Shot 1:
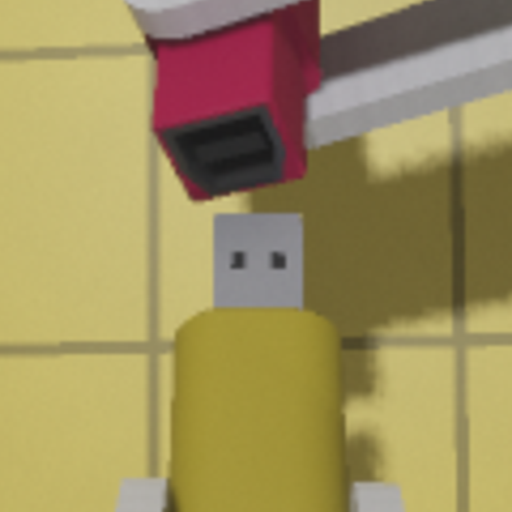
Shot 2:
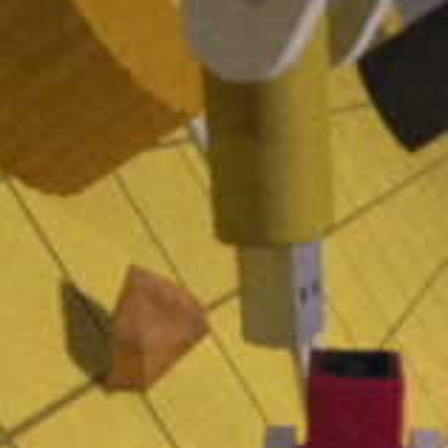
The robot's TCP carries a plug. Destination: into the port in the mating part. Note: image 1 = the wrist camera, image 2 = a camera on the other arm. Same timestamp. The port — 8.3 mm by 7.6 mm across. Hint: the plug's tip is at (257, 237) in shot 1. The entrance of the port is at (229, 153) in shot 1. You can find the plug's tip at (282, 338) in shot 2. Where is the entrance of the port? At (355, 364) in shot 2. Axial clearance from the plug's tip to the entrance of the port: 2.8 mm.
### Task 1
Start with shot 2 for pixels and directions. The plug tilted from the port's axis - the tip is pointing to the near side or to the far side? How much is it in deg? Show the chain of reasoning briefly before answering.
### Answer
Tip at (282, 338)
20 mm back along its center line: (271, 160)
If it were straight, that would be at (283, 160)
The difference has a component of 0.1 px to the far side
At about 1.45 px/mm, that's 0.1 / 1.45 = 0.1 mm
Its rear end leans asin(0.1 / 20) = 0° that way
=> 0°

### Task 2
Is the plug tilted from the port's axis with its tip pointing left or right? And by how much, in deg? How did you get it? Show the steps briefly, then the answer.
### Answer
Tip at (282, 338)
20 mm back along its center line: (271, 160)
If it were straight, that would be at (283, 160)
The difference has a component of 11.7 px left
At about 9.44 px/mm, that's 11.7 / 9.44 = 1.2 mm
Its rear end leans asin(1.2 / 20) = 3° that way, so its tip points right
=> Right, 3°

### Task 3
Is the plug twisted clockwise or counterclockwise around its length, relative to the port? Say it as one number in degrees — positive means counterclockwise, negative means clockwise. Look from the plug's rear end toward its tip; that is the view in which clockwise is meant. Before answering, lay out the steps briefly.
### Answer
Across its tip, its midline runs from (253, 335) to (312, 340)
Matched to the port, that would run from (250, 339) to (314, 337)
So it's rolled about 20° clockwise
=> -20
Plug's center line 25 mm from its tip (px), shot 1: (258, 466)
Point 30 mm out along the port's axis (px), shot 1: (220, 421)
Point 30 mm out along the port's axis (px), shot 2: (364, 93)
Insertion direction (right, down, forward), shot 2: [-0.03, 0.94, 0.34]
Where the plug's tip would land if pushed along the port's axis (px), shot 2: (282, 361)
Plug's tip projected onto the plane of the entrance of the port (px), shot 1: (257, 215)
